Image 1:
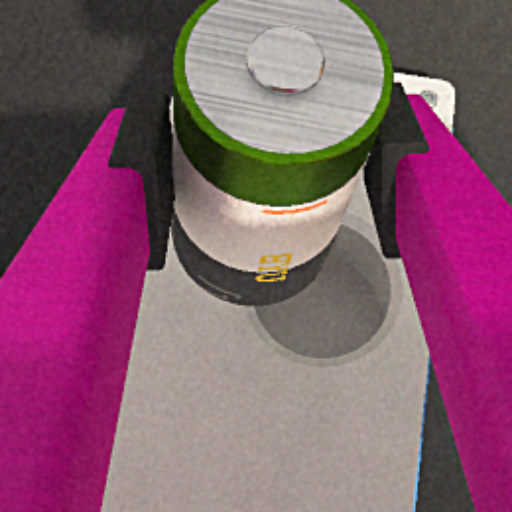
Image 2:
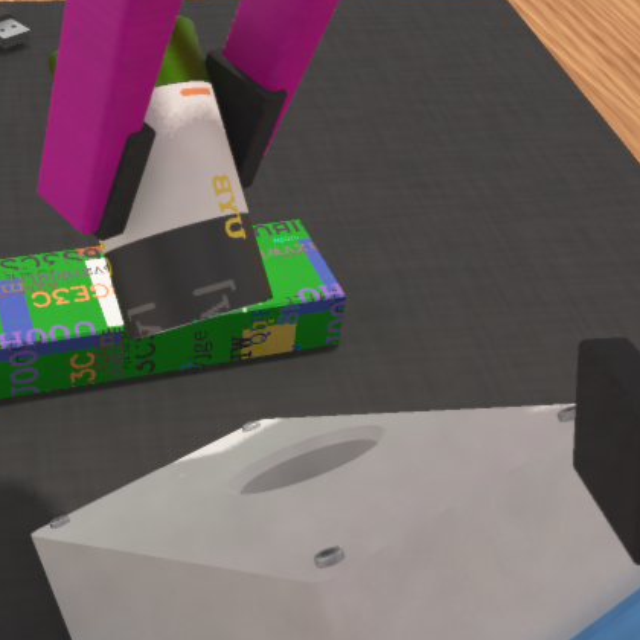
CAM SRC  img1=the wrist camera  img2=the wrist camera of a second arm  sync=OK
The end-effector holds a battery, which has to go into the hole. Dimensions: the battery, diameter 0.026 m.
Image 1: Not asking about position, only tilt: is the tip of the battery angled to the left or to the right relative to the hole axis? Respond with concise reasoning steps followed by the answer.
Tip at (252, 227)
50 mm back along its center line: (285, 63)
If it were straight, that would be at (236, 68)
The difference has a component of 48.5 px to the right
At about 8.56 px/mm, that's 48.5 / 8.56 = 5.7 mm
Its back end leans asin(5.7 / 50) = 7° that way, so its tip points to the left
=> Left
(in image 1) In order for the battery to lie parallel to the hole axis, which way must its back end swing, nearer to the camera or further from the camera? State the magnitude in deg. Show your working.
Tip at (252, 227)
50 mm back along its center line: (285, 63)
If it were straight, that would be at (236, 68)
The difference has a component of 6.4 px further from the camera
At about 7.34 px/mm, that's 6.4 / 7.34 = 0.9 mm
Its back end leans asin(0.9 / 50) = 1° that way, so its tip points nearer to the camera
=> Nearer, 1 degree
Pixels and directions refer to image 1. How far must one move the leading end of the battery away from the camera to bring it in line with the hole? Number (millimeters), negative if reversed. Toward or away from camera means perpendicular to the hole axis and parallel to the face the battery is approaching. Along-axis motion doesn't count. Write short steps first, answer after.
Image 1: tip at (252, 227), hole at (321, 283)
Image 2: tip at (201, 320), hole at (305, 458)
Let g be the gap along the axis, d the offset away from image 1's camera, and s the offset to the right in image 1
s ≈ -12.0 mm
In image 1 it looks 7.6 mm out along the axis: 0.31 g + 0.95 d + 0.1 s = 7.6
In image 2 it looks 28.1 mm out along the axis: 0.97 g + 0.17 d + 0.15 s = 28.1
Solving: g = 31.0 mm, d = -0.8 mm
=> +0.8
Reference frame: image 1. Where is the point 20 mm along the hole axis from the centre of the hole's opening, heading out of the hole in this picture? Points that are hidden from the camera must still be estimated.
(324, 246)
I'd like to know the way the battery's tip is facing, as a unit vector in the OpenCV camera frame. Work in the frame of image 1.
[-0.09, 0.56, 0.83]
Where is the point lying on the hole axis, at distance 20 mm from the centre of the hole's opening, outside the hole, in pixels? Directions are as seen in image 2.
(266, 355)
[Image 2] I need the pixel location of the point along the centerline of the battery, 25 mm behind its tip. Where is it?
(160, 181)
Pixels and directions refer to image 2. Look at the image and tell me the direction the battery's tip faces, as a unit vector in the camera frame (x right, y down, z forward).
[0.28, 0.96, -0.02]
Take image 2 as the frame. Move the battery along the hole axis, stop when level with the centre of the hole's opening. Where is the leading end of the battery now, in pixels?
(263, 486)
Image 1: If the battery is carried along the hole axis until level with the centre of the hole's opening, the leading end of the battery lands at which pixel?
(257, 287)
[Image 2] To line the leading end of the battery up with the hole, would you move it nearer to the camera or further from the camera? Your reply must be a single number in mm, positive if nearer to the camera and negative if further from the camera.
-8.4
